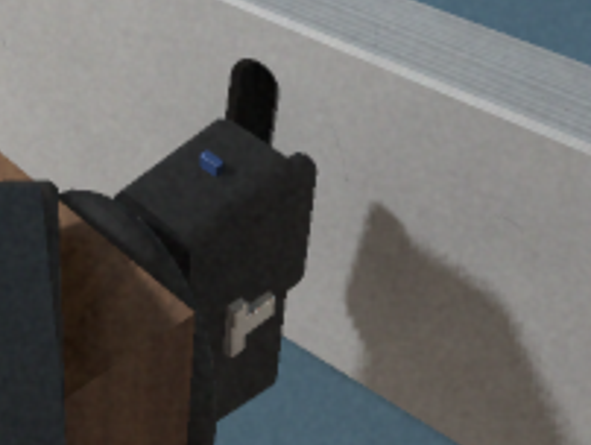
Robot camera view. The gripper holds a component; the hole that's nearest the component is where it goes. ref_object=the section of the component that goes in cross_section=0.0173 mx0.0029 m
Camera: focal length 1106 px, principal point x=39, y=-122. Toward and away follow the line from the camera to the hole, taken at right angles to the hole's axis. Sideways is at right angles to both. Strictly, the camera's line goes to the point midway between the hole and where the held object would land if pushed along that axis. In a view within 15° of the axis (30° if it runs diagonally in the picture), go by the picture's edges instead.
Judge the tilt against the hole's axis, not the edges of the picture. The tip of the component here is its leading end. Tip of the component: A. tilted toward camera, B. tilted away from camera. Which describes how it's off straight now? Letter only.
A
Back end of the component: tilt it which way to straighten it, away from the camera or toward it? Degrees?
Toward the camera, 8°
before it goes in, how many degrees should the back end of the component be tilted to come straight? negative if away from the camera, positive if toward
+8°
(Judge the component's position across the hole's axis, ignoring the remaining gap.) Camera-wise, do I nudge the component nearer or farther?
farther
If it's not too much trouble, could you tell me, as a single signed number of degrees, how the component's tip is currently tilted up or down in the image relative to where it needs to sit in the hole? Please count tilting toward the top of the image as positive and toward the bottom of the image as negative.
-5°
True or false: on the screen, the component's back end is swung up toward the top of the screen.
True
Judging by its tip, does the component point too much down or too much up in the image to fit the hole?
down
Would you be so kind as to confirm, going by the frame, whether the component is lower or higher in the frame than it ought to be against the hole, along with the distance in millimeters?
Lower, 9.7 mm
